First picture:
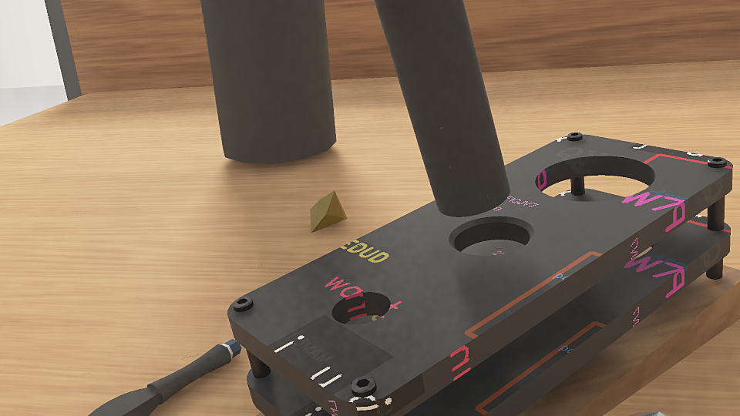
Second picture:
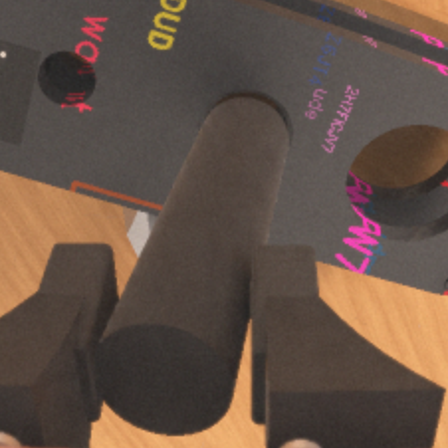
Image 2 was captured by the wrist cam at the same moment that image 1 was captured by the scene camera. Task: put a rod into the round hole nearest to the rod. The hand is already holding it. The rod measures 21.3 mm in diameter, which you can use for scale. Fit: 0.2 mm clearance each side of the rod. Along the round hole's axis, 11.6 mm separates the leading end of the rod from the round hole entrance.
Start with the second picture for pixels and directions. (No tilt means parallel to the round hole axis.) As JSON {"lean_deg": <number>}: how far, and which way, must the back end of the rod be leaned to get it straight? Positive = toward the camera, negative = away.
{"lean_deg": -5}
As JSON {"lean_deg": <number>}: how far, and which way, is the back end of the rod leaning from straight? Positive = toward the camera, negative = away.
{"lean_deg": 5}
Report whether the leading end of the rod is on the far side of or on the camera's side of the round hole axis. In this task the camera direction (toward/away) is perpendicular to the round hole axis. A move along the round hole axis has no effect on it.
camera's side
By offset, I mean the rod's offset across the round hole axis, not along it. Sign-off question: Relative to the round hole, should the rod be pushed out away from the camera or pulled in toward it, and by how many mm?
Out away from the camera, 4.3 mm
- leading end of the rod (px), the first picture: (473, 197)
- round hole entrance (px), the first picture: (491, 234)
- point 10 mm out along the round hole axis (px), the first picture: (487, 203)
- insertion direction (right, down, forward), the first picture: [0.17, 0.90, 0.40]
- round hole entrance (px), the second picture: (245, 132)
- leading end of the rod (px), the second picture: (245, 139)
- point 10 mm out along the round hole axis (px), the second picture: (244, 151)
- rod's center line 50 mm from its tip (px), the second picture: (208, 242)
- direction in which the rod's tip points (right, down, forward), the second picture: [0.05, -0.48, 0.88]
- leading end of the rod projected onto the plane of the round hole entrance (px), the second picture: (245, 117)
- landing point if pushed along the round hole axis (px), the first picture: (477, 233)
